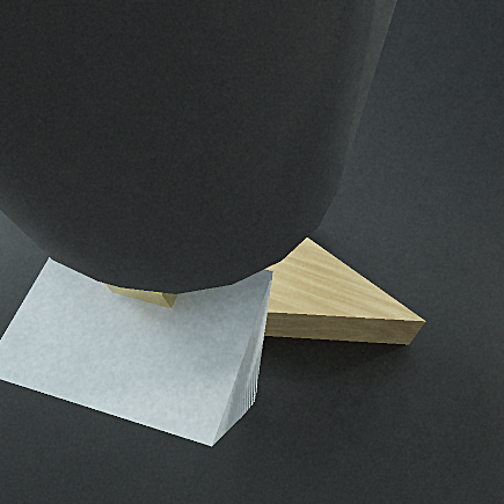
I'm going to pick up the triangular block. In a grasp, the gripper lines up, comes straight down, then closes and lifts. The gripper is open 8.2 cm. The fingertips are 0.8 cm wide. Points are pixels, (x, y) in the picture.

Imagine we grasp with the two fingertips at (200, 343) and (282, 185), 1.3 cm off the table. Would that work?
No.
